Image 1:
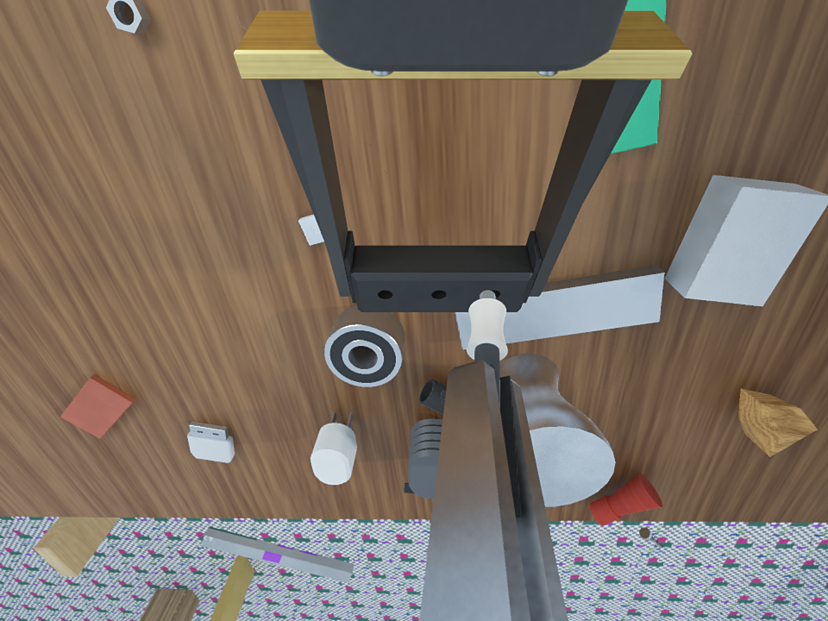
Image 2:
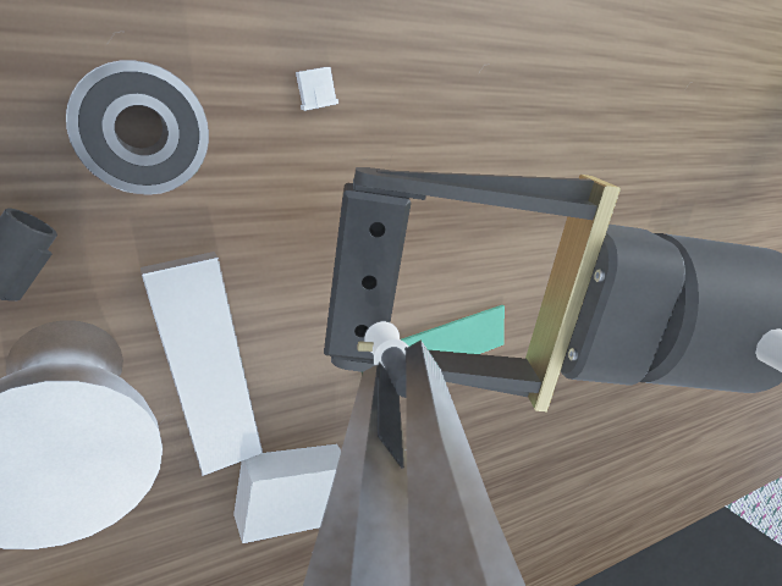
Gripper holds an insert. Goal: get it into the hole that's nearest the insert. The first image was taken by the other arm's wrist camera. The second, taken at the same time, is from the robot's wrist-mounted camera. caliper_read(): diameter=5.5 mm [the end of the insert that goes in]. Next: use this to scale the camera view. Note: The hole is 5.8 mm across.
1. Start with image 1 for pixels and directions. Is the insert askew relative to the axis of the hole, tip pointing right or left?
Right
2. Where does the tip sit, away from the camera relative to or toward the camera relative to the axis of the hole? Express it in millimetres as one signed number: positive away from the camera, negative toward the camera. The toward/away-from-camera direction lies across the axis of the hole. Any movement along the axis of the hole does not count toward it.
-6.2
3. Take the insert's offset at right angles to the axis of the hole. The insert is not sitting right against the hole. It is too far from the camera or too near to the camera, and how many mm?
Too near to the camera, by 6.2 mm.
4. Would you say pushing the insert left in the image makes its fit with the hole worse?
Yes
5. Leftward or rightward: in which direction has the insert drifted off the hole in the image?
Leftward
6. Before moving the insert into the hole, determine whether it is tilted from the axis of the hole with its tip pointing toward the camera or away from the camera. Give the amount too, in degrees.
10 deg away
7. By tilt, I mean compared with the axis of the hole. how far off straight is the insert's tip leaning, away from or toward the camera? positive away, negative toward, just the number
+10°
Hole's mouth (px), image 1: x=492, y=295
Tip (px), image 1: x=487, y=295
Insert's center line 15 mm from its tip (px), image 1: x=487, y=325
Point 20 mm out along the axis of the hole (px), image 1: x=499, y=339
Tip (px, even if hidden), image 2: x=377, y=330
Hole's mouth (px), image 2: x=361, y=331
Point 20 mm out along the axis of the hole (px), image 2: x=362, y=357
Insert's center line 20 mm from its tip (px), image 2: x=389, y=350
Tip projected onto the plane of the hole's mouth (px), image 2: x=377, y=325
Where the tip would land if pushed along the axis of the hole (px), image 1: x=486, y=285
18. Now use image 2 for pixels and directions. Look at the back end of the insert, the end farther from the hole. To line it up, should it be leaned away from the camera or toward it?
Away
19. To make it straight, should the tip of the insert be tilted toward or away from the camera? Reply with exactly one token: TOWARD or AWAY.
TOWARD
